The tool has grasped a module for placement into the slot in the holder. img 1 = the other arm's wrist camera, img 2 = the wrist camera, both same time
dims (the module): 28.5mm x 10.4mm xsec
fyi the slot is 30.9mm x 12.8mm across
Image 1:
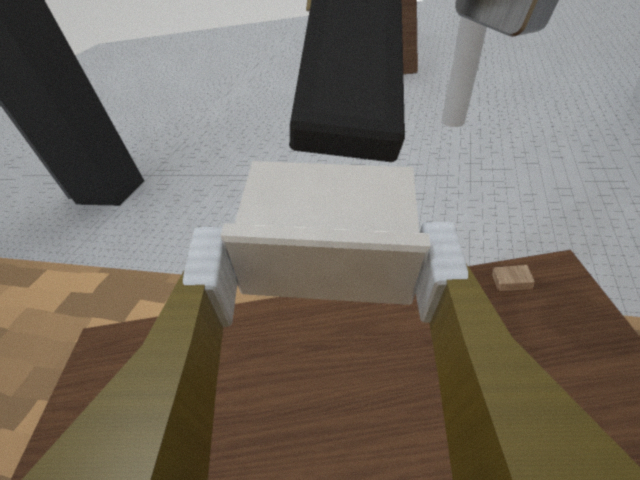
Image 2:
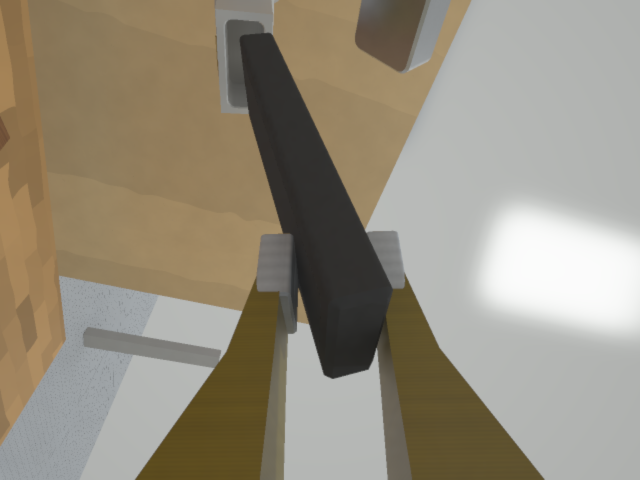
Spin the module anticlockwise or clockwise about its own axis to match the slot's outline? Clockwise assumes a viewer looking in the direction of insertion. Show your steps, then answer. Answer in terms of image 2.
Across its tip, its midline runs from [248, 78] to [271, 75]
Matched to the slot, that would run from [248, 77] to [271, 77]
So it's rolled about 6° anticlockwise
Answer: clockwise
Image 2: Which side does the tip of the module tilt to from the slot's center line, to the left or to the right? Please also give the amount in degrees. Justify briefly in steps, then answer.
Tip at [259, 77]
50 mm back along its center line: [293, 170]
If it were straight, that would be at [264, 172]
The difference has a component of 28.6 px to the right
At about 4.01 px/mm, that's 28.6 / 4.01 = 7.1 mm
Its tail end leans asin(7.1 / 50) = 8° that way, so its tip points to the left
Answer: left, 8°
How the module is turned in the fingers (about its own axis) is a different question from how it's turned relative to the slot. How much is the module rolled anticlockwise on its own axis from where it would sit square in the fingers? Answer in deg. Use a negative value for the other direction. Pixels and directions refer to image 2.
-3
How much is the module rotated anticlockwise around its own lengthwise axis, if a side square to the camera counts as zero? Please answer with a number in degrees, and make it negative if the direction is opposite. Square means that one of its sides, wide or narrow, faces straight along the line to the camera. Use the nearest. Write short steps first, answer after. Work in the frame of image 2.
Across its tip, its midline runs from [248, 78] to [271, 75]
Square to the camera, that would run from [248, 81] to [270, 73]
So it's rolled about 14° clockwise
Answer: -14
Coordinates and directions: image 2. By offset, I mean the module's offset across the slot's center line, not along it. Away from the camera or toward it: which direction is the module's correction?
Away from the camera.
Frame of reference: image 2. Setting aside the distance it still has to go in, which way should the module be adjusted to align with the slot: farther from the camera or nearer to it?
Farther
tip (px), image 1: [345, 146]
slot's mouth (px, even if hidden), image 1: [331, 192]
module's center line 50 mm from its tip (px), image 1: [354, 27]
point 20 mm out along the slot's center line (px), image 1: [336, 141]
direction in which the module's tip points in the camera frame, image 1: [-0.09, 0.86, -0.50]
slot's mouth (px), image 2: [244, 67]
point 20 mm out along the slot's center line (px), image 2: [245, 96]
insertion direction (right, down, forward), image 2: [-0.13, -0.74, 0.66]
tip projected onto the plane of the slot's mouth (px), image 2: [258, 61]
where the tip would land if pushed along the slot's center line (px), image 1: [342, 178]
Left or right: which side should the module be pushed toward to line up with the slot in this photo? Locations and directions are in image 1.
left
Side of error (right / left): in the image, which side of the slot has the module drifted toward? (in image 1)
Right
